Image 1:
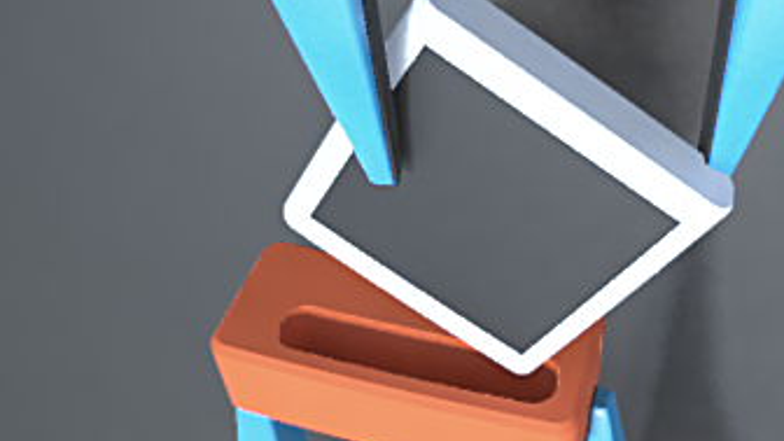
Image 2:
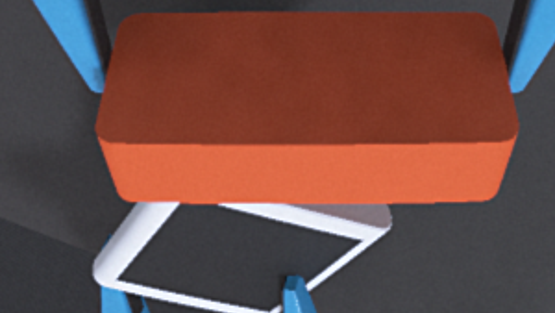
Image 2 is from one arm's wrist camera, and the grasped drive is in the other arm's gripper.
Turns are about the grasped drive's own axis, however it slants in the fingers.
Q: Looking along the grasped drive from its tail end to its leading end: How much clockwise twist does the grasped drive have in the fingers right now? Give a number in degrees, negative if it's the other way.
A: 18.9

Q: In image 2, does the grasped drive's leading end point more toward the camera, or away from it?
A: toward
